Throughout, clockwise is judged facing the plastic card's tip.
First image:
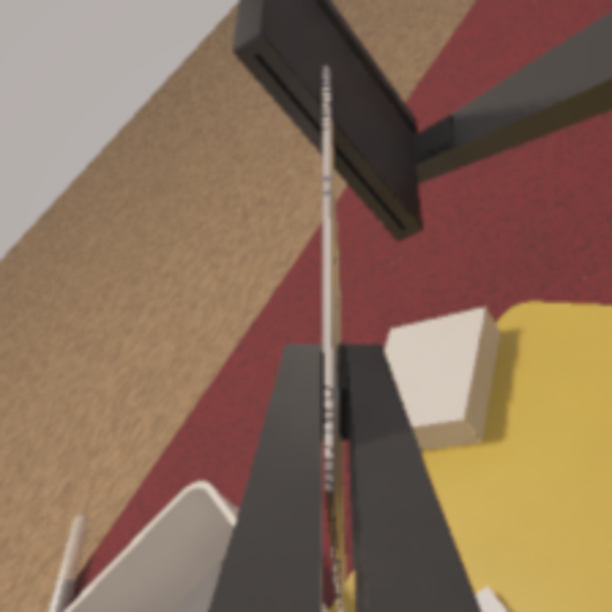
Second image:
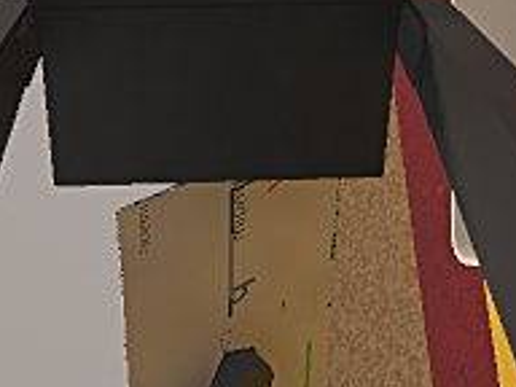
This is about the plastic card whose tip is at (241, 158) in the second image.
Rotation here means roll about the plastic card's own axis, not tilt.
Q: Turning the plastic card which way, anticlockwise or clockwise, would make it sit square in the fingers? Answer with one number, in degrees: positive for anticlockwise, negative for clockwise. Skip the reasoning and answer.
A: 3
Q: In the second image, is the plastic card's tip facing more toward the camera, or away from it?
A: Toward
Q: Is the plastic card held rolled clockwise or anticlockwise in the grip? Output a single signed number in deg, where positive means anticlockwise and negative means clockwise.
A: -3
